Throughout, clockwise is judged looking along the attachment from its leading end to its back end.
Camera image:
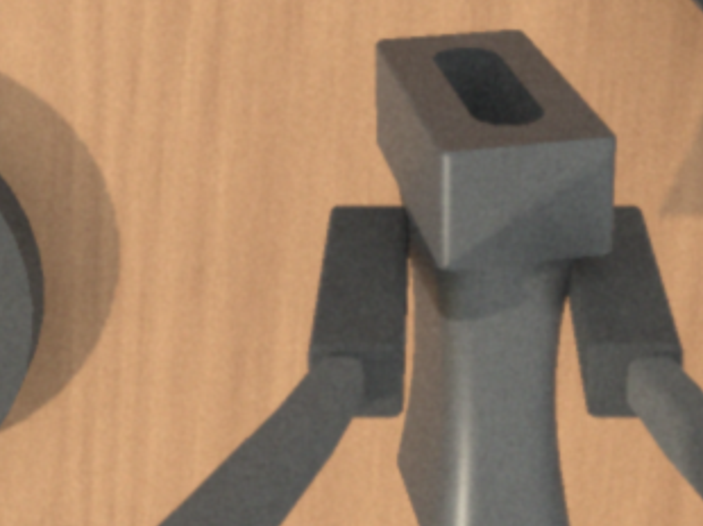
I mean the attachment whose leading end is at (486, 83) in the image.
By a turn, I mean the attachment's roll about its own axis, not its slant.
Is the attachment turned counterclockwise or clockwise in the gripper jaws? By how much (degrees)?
counterclockwise, 13°
